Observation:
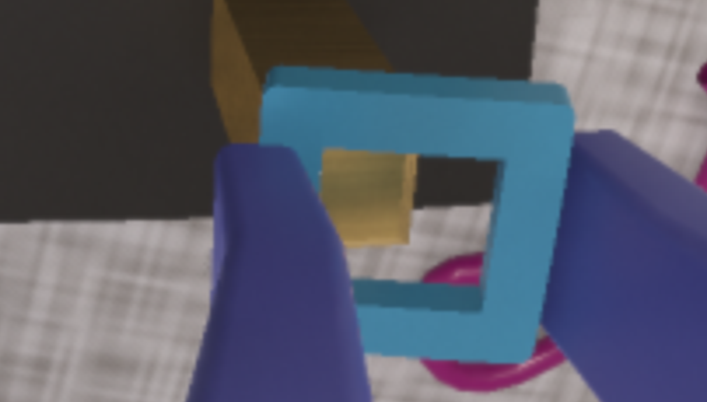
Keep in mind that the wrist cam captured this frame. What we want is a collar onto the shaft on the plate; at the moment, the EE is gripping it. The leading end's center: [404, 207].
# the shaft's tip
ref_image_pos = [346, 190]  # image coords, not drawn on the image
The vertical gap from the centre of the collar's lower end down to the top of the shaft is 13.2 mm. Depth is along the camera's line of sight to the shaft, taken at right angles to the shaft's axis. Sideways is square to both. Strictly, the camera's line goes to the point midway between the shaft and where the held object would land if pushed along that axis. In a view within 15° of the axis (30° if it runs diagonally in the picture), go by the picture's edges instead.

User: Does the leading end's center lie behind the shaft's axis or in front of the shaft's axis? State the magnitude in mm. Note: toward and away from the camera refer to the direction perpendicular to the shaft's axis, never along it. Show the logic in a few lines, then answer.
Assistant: Leading end at [404, 207], shaft at [346, 190]
Gap along the axis ≈ 13.2 mm
Pushed straight on, it lands at [375, 154]
Its miss has a component of 18.5 px toward the viewer
Scale that way ≈ 7.76 px/mm
Offset = 18.5 / 7.76 = 2.4 mm
So: 2.4 mm in front
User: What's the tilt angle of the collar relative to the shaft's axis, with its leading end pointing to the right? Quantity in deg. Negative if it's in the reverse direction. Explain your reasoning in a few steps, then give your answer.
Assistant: Leading end at [404, 207]
10 mm back along its center line: [405, 259]
If it were straight, that would be at [430, 254]
The difference has a component of 24.0 px to the left
At about 10.48 px/mm, that's 24.0 / 10.48 = 2.3 mm
Its tail end leans asin(2.3 / 10) = 13° that way, so its leading end points to the right
So: 13
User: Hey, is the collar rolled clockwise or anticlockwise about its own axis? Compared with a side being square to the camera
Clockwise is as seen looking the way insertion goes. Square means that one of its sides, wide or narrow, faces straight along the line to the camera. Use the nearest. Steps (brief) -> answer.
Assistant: Across its leading end, its midline runs from [258, 196] to [549, 216]
Square to the camera, that would run from [259, 212] to [550, 200]
So it's rolled about 7° clockwise
So: Clockwise
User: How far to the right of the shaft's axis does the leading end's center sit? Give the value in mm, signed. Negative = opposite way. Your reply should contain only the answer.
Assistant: 4.7
